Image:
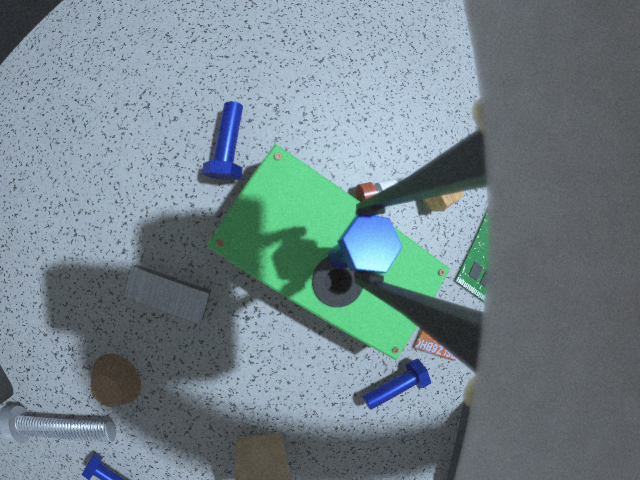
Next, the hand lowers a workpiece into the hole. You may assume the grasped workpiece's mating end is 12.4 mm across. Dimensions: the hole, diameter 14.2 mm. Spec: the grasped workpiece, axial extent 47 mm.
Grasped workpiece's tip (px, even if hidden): (339, 257)
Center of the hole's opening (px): (339, 281)
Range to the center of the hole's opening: 17.6 cm
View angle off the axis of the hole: 17.2 deg
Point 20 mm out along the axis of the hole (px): (350, 286)
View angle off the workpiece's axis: 17.0 deg
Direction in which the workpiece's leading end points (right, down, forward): [-0.21, 0.16, 0.96]
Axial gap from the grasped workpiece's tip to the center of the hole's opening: 7.3 mm
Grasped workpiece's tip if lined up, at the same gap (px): (342, 283)
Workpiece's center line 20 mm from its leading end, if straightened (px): (351, 259)
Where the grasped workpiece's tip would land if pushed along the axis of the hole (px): (335, 256)
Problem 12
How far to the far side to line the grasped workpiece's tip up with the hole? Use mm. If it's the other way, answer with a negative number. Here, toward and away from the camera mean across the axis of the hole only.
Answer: +6.3
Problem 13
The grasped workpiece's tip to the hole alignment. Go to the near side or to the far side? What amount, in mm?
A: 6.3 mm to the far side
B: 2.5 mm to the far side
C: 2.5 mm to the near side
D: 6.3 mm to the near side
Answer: A
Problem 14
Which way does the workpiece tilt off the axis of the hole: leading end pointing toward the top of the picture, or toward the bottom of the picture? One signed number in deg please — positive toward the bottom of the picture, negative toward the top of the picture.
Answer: +9.2
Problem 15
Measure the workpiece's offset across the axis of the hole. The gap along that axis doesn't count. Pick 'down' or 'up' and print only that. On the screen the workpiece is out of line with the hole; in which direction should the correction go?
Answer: down
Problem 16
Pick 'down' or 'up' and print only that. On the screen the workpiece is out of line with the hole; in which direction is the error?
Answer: up
